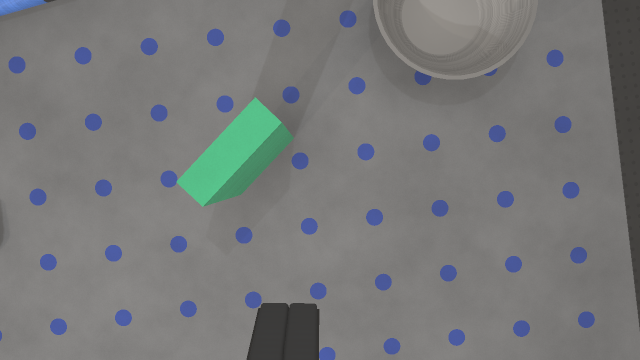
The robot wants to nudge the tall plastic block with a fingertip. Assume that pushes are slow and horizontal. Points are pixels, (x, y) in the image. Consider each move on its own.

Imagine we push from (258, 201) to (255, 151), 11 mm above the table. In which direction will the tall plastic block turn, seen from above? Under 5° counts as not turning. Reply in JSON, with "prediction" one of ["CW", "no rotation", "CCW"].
{"prediction": "CW"}

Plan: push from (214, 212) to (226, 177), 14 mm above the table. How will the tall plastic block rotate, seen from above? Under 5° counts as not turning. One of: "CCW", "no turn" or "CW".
CW
